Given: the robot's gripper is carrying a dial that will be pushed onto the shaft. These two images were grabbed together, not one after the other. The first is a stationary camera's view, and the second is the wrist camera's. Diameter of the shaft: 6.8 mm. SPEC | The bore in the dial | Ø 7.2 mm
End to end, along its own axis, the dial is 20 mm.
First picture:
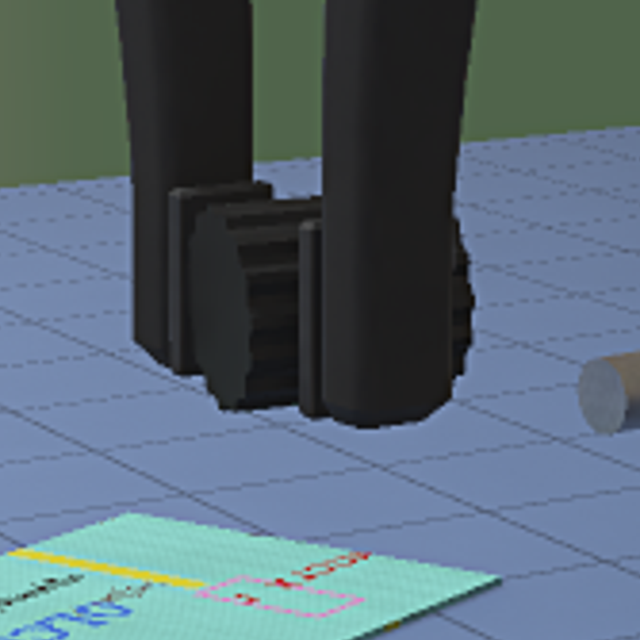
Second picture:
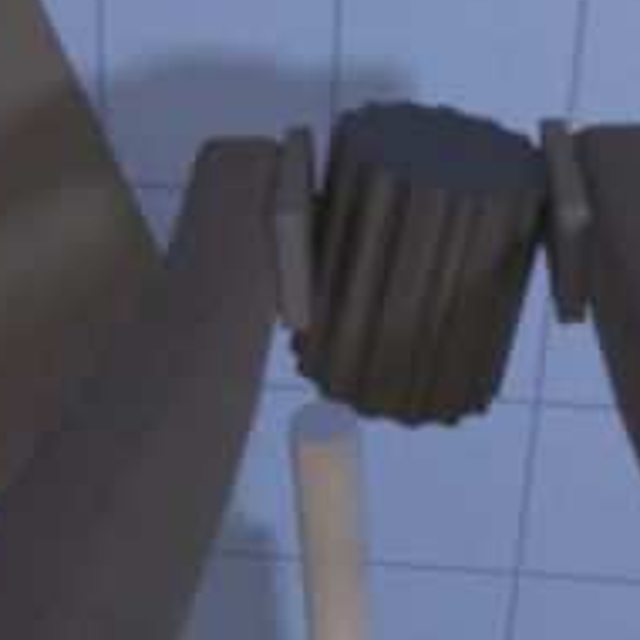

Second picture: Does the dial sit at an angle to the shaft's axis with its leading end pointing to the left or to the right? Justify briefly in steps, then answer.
Leading end at [394, 364]
10 mm back along its center line: [419, 258]
If it were straight, that would be at [387, 256]
The difference has a component of 31.5 px to the right
At about 12.66 px/mm, that's 31.5 / 12.66 = 2.5 mm
Its tail end leans asin(2.5 / 10) = 14° that way, so its leading end points to the left
Answer: Left
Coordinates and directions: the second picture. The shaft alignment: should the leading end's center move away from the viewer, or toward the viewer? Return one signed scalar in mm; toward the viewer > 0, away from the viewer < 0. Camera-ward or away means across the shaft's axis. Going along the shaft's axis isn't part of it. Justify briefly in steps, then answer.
The second picture: leading end at [394, 364], shaft at [324, 421]
The first picture: leading end at [436, 287], shaft at [601, 396]
Let g be the gap along the axis, d the offset away from the second picture's camera, and s the offset to the right in the second picture
s ≈ 6.4 mm
In the second picture it looks 4.1 mm out along the axis: 0.82 g + 0.57 d - 0.02 s = 4.1
In the first picture it looks -11.8 mm across the axis (down is positive): 0.98 d - 0.21 s = -11.8
Solving: g = 12.6 mm, d = -10.7 mm
Answer: -10.7
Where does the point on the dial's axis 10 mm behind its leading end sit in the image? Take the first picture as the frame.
[327, 298]
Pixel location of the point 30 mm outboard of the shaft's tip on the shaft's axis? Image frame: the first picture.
[318, 446]
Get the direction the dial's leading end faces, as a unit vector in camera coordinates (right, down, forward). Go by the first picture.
[0.92, -0.11, 0.38]
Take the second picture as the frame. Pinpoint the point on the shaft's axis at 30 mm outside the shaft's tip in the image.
[299, 124]
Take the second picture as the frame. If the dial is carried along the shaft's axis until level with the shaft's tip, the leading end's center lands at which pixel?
[401, 489]
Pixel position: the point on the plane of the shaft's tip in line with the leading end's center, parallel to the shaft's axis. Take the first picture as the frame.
[550, 270]
